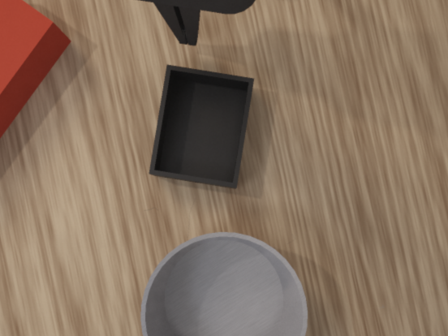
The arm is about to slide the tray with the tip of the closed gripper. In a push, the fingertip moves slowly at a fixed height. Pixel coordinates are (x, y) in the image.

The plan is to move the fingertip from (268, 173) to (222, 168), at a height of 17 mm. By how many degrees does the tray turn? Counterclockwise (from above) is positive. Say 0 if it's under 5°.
-16
